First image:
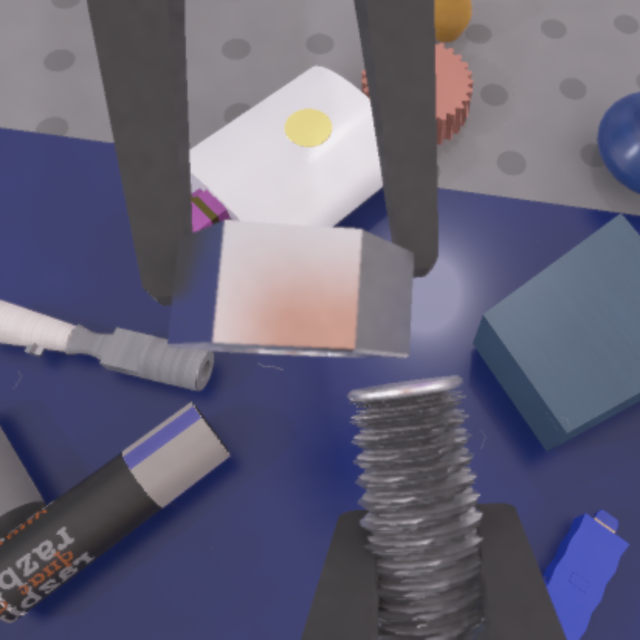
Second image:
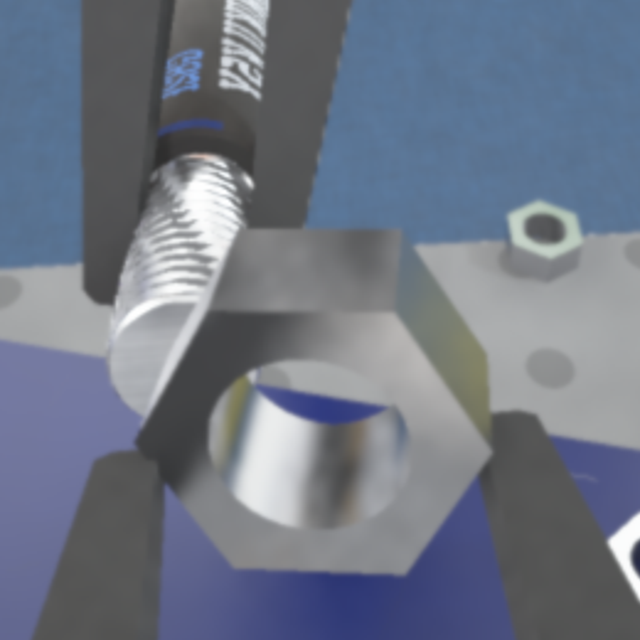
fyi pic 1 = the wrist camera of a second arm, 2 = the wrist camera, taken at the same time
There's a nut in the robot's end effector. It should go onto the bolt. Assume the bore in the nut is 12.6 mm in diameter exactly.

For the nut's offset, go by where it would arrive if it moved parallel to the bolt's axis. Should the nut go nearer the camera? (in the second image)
No
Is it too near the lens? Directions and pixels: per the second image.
Yes
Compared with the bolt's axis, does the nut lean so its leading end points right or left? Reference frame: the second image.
right
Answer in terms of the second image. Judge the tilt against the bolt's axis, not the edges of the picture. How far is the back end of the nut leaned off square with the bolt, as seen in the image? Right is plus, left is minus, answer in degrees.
-9.9°
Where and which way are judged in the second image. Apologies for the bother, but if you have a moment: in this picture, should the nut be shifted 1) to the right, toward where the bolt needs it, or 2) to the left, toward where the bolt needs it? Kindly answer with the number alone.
2
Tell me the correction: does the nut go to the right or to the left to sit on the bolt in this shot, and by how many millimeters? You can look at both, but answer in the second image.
To the left, 10.3 millimeters
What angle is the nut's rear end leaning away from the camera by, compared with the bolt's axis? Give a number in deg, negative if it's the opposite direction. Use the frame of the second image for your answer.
+1.4
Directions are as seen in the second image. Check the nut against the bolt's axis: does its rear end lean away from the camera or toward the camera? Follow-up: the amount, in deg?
away, 1.4 deg
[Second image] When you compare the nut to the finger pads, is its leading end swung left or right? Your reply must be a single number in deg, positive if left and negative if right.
-10.0
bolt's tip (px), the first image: x=405, y=383
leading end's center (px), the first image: x=291, y=352
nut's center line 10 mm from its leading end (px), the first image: x=299, y=247
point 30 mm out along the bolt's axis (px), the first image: x=370, y=98
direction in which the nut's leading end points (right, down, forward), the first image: [-0.04, 0.98, -0.18]
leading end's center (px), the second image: x=327, y=349
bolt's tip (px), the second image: x=184, y=365
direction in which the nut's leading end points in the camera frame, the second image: [0.10, -0.33, 0.94]
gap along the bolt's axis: 4.4 mm
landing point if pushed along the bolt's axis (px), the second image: x=323, y=315
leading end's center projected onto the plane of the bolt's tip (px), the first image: x=296, y=400
